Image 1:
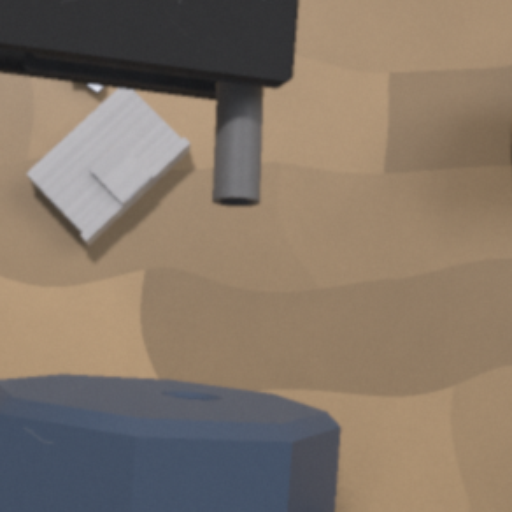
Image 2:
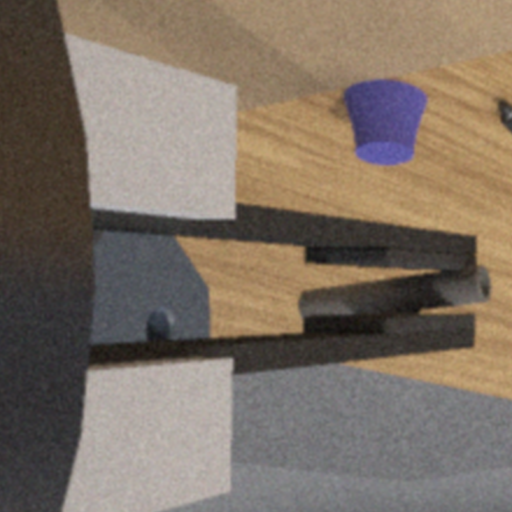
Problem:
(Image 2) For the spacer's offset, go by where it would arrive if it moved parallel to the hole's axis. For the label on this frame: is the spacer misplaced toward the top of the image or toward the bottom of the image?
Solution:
Top
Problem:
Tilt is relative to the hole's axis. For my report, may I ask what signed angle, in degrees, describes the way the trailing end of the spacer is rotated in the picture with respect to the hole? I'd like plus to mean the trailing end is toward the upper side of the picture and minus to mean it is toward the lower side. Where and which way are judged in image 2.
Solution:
+8°
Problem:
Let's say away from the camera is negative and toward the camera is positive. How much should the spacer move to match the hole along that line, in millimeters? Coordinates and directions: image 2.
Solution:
+4.9 mm
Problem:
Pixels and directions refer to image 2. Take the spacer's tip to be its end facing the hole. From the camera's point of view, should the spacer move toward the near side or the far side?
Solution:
Toward the near side.
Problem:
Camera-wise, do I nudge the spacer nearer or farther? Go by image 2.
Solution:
nearer
